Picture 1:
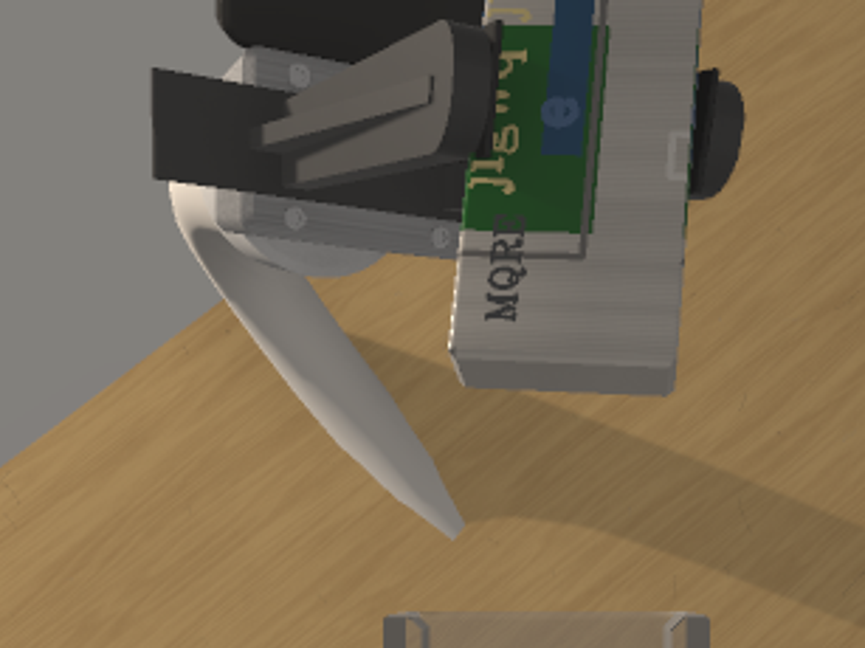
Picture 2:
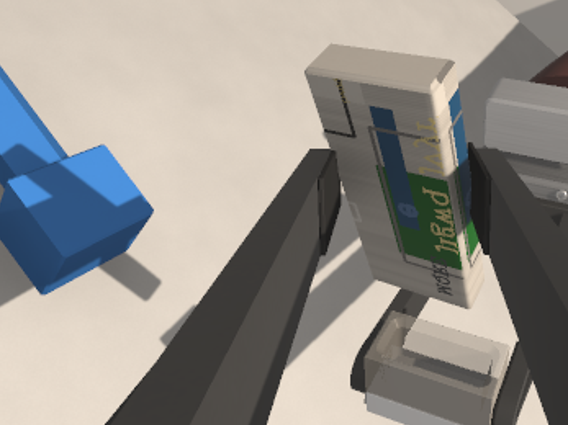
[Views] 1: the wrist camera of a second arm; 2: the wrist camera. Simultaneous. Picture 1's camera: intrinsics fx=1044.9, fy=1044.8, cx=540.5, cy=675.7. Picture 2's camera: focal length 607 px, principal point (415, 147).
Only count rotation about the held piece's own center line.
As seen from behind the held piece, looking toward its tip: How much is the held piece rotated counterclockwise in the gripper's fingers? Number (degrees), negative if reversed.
-27
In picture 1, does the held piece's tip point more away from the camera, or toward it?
toward
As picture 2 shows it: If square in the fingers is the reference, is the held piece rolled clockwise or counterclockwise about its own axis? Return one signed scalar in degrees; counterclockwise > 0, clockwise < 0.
-27
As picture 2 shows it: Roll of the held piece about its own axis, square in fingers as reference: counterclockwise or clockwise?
clockwise
